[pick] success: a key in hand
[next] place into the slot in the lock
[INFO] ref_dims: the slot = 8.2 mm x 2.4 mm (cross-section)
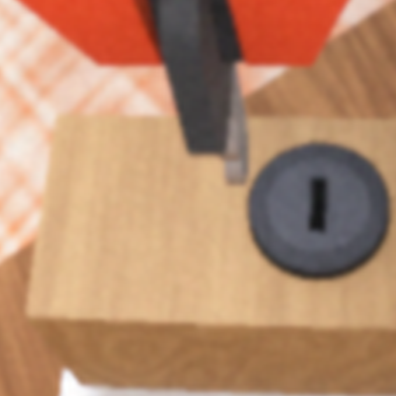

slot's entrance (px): (318, 204)
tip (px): (239, 169)
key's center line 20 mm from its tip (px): (221, 78)
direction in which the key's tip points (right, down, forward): [-0.01, 0.46, 0.89]
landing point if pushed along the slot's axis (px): (257, 257)

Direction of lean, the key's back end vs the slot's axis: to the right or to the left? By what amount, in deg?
0.0°

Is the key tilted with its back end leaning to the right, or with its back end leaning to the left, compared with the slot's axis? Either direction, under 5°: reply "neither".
neither

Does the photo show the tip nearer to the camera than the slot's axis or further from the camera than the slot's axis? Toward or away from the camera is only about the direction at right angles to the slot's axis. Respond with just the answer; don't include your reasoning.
nearer

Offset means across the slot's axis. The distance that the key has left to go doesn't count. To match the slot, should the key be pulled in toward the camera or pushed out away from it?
Pushed out
